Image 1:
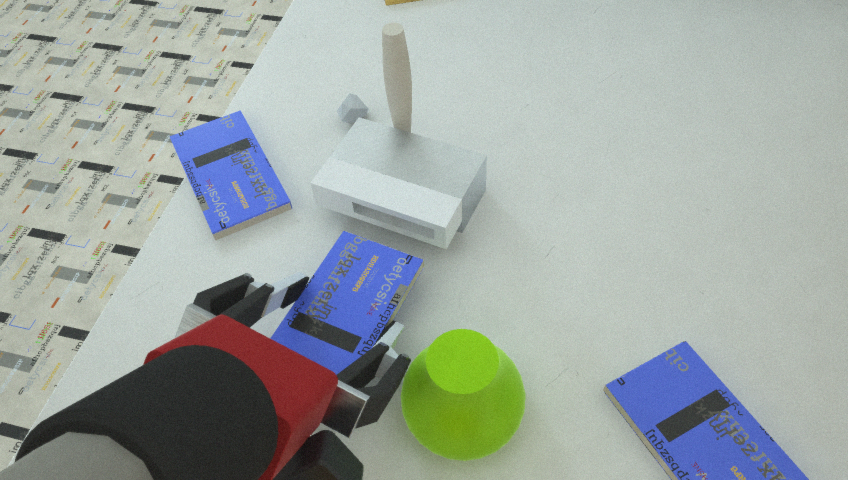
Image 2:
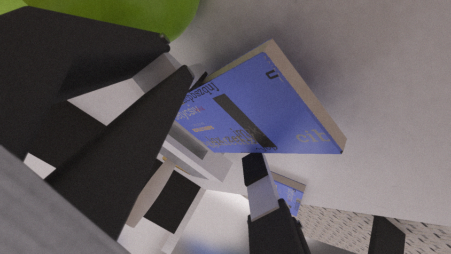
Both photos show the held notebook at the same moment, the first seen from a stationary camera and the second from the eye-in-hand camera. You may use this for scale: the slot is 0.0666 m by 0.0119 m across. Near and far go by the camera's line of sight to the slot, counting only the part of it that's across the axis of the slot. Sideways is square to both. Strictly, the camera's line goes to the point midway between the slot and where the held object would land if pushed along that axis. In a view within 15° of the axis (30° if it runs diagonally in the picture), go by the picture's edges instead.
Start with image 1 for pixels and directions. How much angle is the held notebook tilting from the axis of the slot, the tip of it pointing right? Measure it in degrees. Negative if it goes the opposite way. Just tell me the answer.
0
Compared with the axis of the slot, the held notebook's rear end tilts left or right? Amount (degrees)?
0 degrees
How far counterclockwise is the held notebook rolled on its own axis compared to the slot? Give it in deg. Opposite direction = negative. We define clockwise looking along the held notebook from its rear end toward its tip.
-1
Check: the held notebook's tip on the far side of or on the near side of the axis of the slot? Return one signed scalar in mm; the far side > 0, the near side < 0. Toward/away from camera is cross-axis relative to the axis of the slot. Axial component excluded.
5
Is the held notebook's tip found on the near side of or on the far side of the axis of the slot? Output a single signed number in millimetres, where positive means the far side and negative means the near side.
5
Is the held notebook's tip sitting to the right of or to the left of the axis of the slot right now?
right
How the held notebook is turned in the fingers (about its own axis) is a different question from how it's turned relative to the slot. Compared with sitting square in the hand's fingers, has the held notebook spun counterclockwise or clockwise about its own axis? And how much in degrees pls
counterclockwise, 12 degrees
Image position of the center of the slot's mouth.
(392,220)
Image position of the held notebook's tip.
(383,248)
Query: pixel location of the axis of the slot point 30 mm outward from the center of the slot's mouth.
(373,251)
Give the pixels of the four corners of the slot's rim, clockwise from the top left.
(352,201), (434,229), (434,239), (354,212)
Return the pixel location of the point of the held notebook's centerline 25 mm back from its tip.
(367,274)
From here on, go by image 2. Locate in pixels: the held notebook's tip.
(191,127)
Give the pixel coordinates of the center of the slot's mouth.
(180,136)
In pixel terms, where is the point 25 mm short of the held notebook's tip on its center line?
(204,125)
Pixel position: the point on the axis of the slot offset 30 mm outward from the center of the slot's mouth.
(194,134)
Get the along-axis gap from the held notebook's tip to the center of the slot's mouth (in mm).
21 mm
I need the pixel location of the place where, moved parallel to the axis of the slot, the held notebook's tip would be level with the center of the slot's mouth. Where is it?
(182,129)
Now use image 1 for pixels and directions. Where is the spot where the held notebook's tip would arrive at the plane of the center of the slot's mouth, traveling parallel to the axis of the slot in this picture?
(396,227)
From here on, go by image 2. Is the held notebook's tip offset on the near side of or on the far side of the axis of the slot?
far side
